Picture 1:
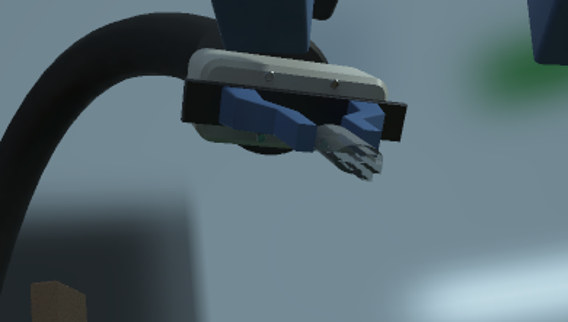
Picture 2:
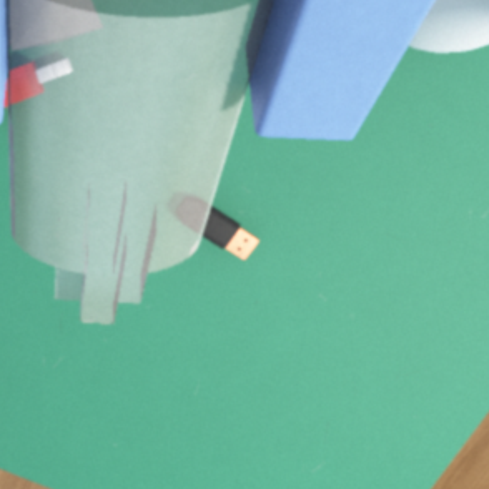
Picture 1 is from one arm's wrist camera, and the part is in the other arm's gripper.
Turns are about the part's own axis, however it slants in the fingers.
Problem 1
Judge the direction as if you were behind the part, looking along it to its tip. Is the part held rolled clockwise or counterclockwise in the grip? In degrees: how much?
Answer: 0°
